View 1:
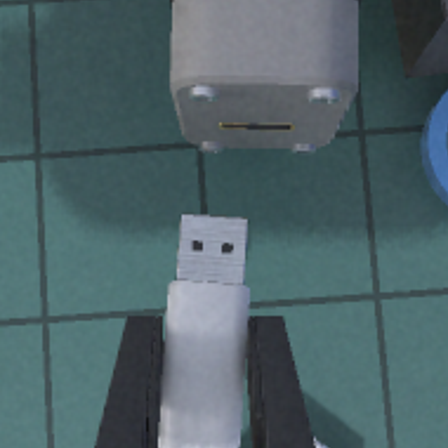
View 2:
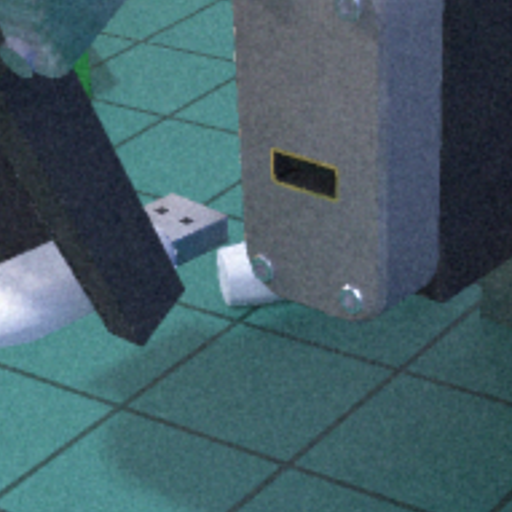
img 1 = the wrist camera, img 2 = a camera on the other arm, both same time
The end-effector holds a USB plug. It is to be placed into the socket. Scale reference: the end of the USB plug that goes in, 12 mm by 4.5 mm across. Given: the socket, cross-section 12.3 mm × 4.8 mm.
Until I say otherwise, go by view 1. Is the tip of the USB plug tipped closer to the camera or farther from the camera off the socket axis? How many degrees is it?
2 deg farther
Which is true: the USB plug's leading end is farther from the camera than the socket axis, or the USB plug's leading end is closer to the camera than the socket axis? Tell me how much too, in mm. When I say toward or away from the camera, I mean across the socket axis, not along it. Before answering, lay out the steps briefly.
View 1: tip at (214, 217), socket at (256, 126)
View 2: tip at (201, 217), socket at (304, 174)
Let g be the gap along the axis, d the offset away from view 1's camera, and s the offset to the right in view 1
s ≈ -7.2 mm
In view 1 it looks 16.3 mm out along the axis: 0.98 g + 0.19 d = 16.3
In view 2 it looks -2.0 mm across the axis (down is positive): 0.82 d + 0.58 s = -2.0
Solving: g = 16.1 mm, d = 2.7 mm
Final answer: 2.7 mm farther
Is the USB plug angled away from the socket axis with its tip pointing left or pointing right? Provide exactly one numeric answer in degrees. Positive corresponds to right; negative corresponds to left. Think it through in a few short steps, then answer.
Tip at (214, 217)
30 mm back along its center line: (202, 387)
If it were straight, that would be at (210, 387)
The difference has a component of 8.5 px left
At about 5.74 px/mm, that's 8.5 / 5.74 = 1.5 mm
Its rear end leans asin(1.5 / 30) = 3° that way, so its tip points right
Final answer: +3
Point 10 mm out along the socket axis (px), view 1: (255, 182)
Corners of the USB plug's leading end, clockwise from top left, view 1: (181, 212), (248, 217), (247, 221), (181, 216)
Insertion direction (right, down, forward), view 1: [0.02, -0.99, 0.16]
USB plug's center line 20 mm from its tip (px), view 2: (104, 261)
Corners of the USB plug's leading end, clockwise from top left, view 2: (173, 192), (229, 215), (229, 242), (173, 219)
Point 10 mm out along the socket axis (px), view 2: (262, 198)
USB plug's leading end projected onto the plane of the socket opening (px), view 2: (269, 179)
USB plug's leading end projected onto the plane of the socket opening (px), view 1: (216, 128)
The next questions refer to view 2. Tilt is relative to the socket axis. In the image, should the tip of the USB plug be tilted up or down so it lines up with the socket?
up
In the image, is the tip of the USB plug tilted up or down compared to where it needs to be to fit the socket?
down
